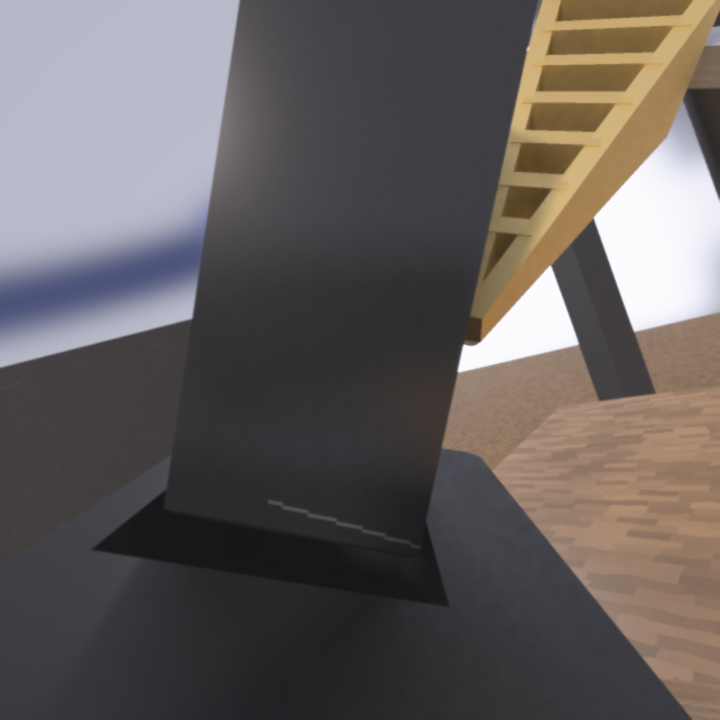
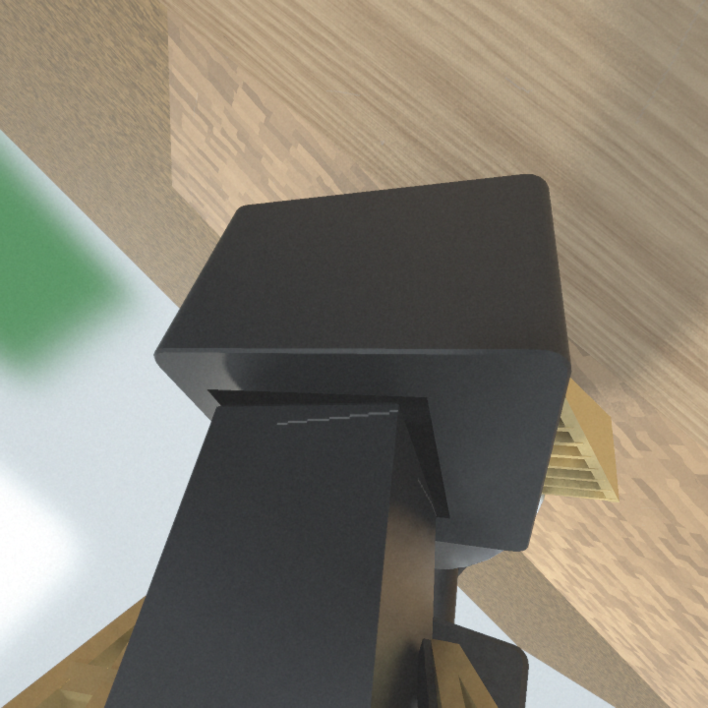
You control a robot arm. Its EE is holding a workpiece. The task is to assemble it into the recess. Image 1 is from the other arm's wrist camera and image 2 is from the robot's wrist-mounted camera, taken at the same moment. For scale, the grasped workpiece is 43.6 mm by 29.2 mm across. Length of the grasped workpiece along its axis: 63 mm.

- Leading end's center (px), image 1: x=311, y=471
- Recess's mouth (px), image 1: x=306, y=485
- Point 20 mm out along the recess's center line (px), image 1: x=323, y=357
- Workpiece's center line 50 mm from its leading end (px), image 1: x=370, y=153
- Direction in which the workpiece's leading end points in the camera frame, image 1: [-0.19, 0.98, 0.10]
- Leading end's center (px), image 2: x=343, y=462
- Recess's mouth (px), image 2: x=347, y=464
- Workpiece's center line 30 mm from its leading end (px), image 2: x=311, y=654
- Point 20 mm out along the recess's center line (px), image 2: x=324, y=575
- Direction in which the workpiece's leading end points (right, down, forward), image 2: [0.15, -0.80, 0.59]
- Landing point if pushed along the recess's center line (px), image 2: x=344, y=456
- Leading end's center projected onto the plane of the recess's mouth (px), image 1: x=310, y=478

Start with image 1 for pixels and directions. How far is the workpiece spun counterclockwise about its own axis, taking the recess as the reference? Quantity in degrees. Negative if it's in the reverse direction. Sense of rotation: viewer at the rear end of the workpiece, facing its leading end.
2

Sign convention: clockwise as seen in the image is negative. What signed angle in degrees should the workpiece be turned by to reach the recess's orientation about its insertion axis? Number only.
-2

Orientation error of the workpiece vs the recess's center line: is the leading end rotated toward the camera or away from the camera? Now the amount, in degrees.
Away, 1°

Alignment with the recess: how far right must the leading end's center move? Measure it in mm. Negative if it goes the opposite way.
-0.5

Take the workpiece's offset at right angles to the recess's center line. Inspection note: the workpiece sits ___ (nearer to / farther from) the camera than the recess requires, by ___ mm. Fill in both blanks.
Farther from, 3.3 mm

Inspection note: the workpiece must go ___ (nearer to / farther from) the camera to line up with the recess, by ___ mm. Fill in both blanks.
Nearer to, 3.3 mm

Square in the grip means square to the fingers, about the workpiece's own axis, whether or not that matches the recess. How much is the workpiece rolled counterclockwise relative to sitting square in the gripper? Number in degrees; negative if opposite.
21
